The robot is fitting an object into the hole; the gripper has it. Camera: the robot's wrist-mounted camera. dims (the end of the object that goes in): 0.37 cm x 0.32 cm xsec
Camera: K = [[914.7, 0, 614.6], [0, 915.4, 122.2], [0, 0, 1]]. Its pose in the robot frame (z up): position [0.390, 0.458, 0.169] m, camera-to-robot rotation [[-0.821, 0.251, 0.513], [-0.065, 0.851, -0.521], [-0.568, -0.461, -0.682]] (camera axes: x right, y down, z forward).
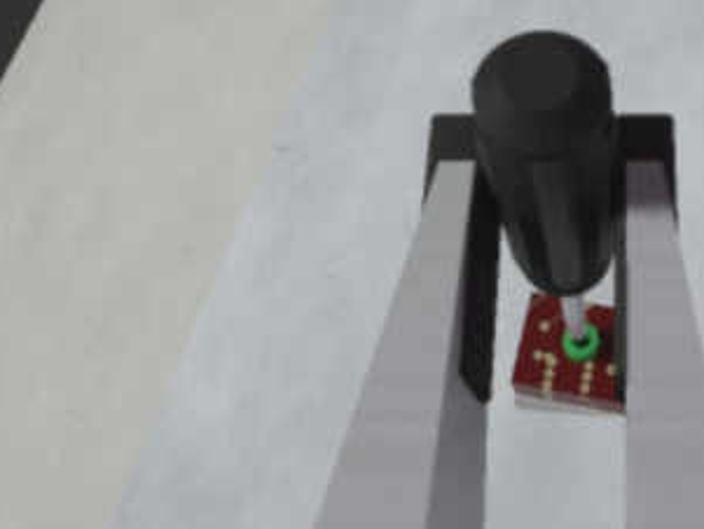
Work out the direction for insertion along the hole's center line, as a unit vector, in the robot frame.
[0.58, -0.09, -0.81]

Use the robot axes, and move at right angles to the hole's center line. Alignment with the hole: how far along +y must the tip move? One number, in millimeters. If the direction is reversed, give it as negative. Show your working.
Move right ≈ 0.3 mm, along [-0.82, -0.07, -0.57]
Move down in the image ≈ -2.7 mm, along [0.00, 0.99, -0.11]
y: 0.3 × -0.07 + -2.7 × 0.99 = -2.7 mm
So: -2.7

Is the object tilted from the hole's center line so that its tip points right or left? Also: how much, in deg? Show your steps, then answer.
Tip at (577, 330)
50 mm back along its center line: (563, 240)
If it were straight, that would be at (566, 243)
The difference has a component of 3.1 px left
At about 7.22 px/mm, that's 3.1 / 7.22 = 0.4 mm
Its rear end leans asin(0.4 / 50) = 0° that way
So: 0°

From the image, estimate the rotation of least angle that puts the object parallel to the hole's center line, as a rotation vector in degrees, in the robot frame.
[0, -1, 0]

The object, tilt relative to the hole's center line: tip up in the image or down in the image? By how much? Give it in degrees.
0°

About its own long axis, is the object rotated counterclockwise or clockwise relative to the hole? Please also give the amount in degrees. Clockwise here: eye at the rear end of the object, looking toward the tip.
Can't tell exactly from this view: probably between 9° clockwise and 22° counterclockwise. A closer look or another angle would help.

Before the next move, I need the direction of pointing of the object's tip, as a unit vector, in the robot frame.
[0.57, -0.08, -0.82]

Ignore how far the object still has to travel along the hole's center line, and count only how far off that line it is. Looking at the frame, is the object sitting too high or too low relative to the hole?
Too low

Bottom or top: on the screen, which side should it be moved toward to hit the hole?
top
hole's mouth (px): (581, 339)
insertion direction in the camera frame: [-0.01, 0.45, 0.90]
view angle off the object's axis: 14°

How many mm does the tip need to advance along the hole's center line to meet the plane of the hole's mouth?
Unclear from nearly end-on: roughly 8 to 28 mm. A look from the side would settle it.
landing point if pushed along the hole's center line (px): (579, 352)
